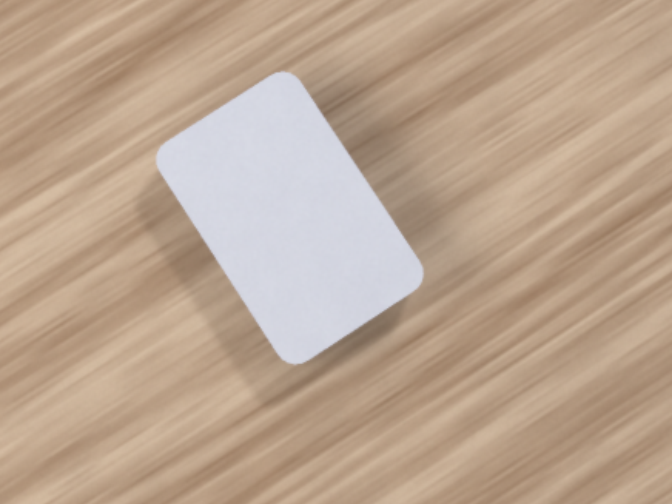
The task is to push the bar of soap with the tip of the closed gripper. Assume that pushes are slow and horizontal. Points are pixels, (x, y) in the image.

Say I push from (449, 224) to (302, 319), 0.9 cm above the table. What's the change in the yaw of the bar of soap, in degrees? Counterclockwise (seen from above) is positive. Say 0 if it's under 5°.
-45
